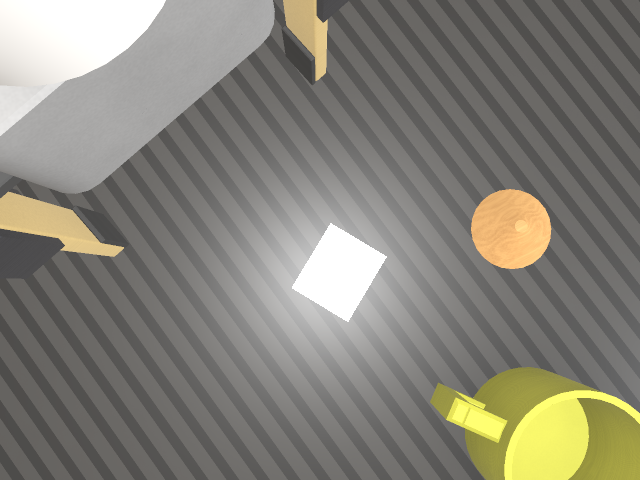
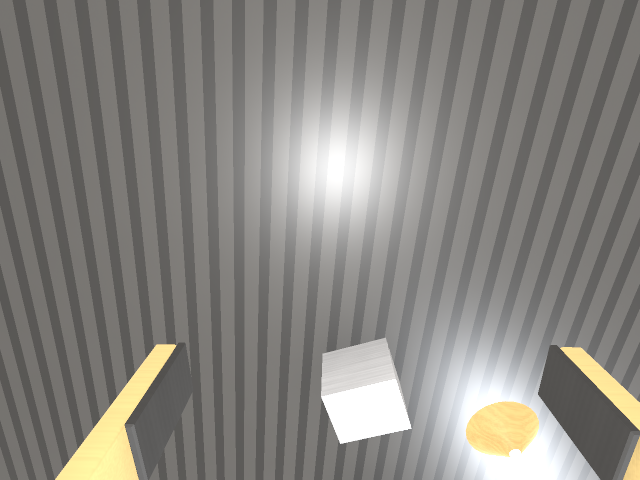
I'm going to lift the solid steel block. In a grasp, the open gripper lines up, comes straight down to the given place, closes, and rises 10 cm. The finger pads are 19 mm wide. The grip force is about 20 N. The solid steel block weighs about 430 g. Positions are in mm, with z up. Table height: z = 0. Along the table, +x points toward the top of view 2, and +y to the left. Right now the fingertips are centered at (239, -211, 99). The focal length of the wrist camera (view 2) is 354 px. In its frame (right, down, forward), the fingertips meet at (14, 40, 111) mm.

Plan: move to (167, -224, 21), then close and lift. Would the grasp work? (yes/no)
yes

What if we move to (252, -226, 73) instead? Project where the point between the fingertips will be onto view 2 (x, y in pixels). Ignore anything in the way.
(398, 291)

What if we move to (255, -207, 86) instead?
(350, 303)

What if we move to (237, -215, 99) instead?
(373, 372)

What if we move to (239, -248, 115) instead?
(507, 412)
